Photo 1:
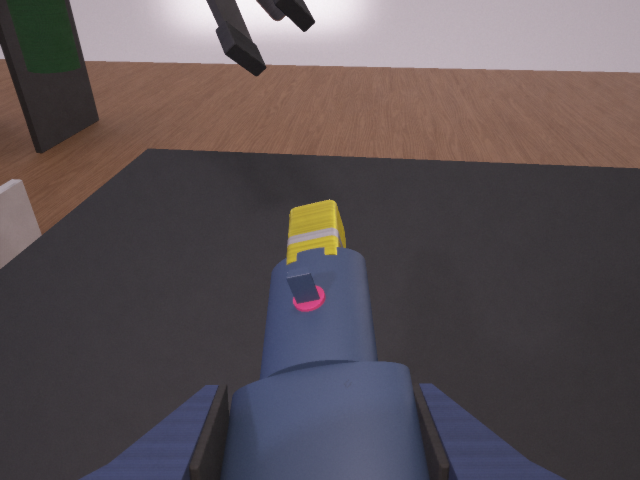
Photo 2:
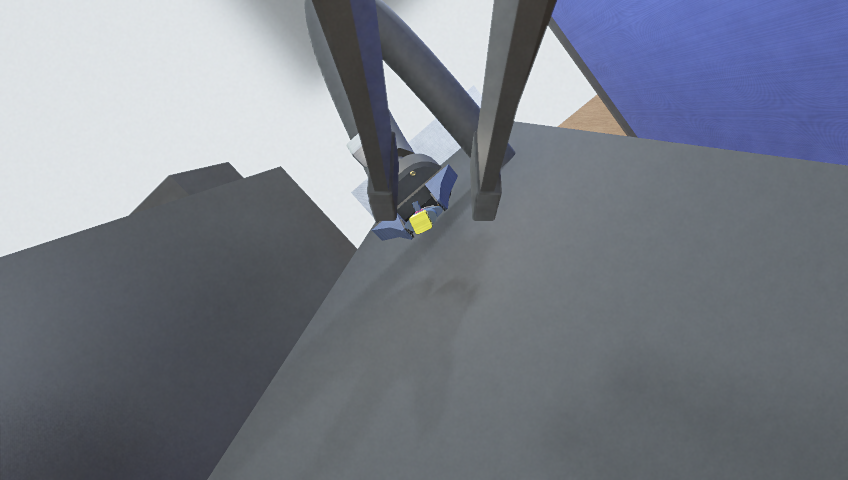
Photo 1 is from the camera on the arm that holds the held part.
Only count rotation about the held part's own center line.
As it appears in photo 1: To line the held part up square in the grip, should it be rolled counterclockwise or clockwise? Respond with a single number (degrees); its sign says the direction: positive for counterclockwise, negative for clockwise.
-15.0
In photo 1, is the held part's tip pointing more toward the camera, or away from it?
away
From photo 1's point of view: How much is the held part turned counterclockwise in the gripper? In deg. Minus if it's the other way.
15.0
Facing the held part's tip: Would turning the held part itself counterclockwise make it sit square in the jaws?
yes
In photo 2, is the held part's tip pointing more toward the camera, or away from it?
toward
